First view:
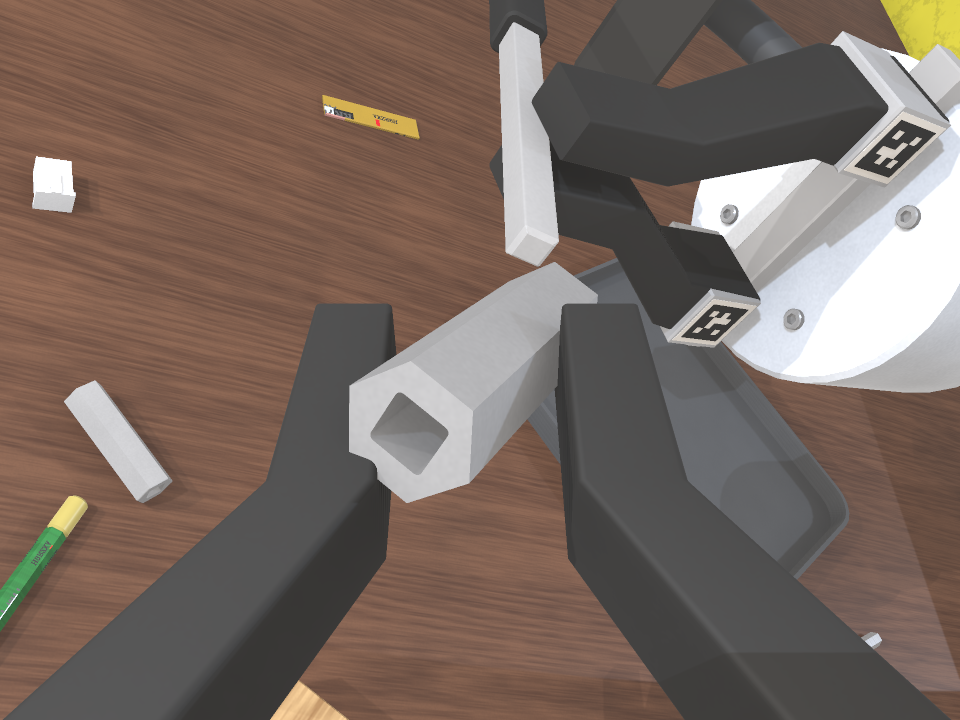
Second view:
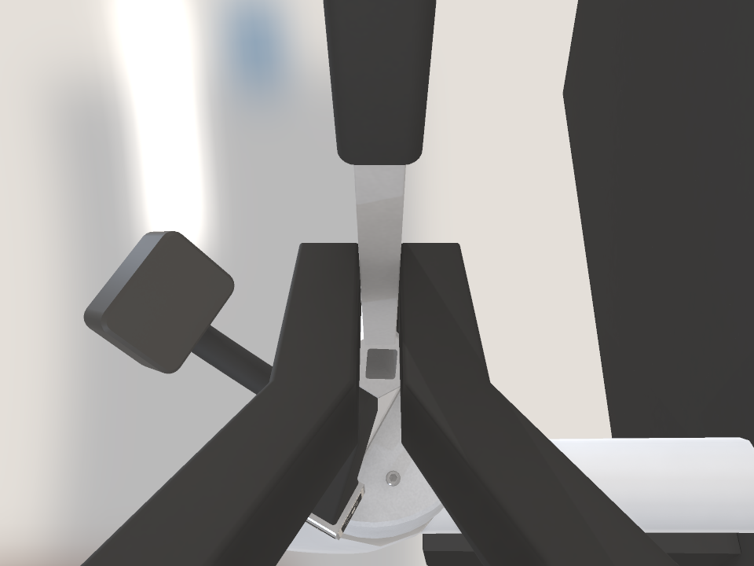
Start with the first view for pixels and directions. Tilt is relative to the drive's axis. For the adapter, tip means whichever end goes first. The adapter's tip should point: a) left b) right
a
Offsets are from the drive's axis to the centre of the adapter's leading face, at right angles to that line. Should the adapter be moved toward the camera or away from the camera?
toward the camera
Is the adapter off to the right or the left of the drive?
It's off to the right.
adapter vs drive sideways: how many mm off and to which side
2.1 mm, right
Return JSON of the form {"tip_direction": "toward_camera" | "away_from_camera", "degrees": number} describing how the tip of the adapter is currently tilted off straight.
{"tip_direction": "away_from_camera", "degrees": 30.0}
